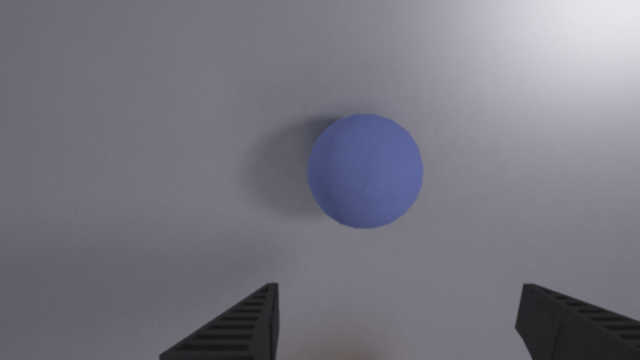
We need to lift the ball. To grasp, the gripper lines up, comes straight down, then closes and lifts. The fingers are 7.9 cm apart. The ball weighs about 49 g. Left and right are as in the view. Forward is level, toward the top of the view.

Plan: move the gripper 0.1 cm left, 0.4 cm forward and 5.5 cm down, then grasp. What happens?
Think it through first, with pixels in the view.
Open fingertips: [288, 223] and [460, 224]
Their height above the table: 4.0 cm
Way in: clear.
The fingers overlap it by 1.0 cm from their tips.
They meet a corner or a slope.
That's too steep for friction to hold.
Answer: It slips out of the fingers as they lift.
